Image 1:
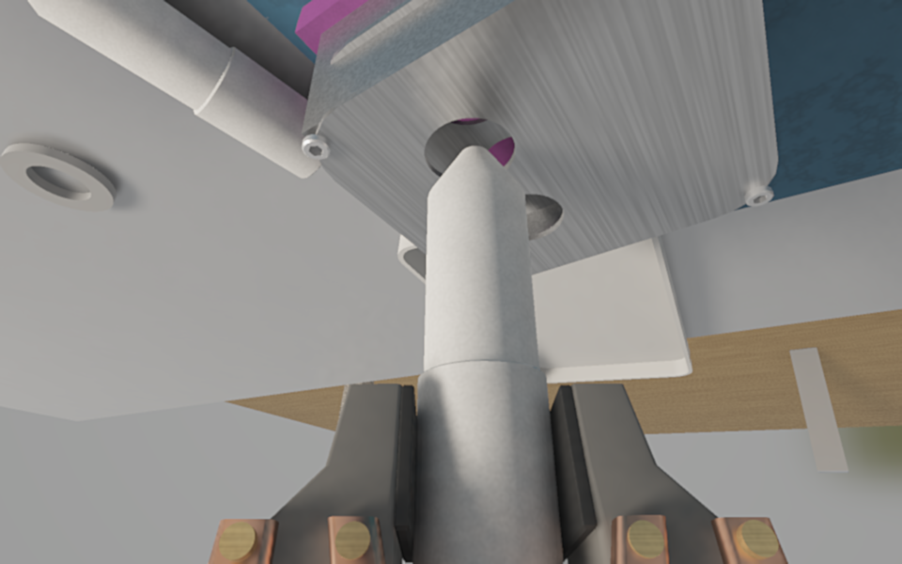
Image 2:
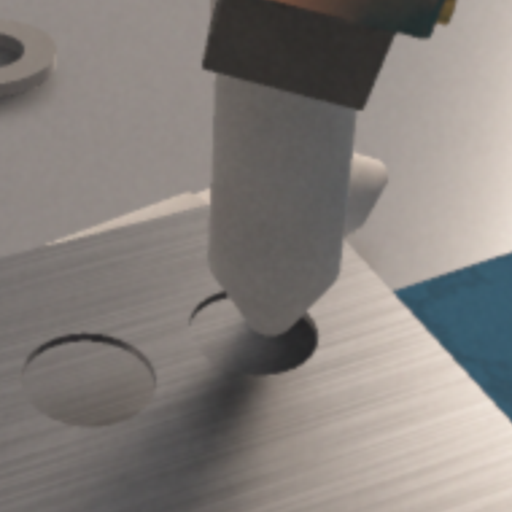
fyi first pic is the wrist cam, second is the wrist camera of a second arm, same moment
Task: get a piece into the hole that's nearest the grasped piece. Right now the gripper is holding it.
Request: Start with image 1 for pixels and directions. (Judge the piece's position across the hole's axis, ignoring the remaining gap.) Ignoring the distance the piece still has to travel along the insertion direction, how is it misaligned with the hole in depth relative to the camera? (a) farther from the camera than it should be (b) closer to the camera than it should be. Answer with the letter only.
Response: b
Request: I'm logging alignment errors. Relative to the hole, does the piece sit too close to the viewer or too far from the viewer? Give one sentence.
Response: It sits too close to the viewer.
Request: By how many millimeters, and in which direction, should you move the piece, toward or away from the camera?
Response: 2.4 mm away from the camera
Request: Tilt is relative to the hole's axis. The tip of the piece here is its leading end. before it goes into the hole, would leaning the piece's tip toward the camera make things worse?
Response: yes
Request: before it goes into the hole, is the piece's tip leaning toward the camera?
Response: yes
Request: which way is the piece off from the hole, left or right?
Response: right
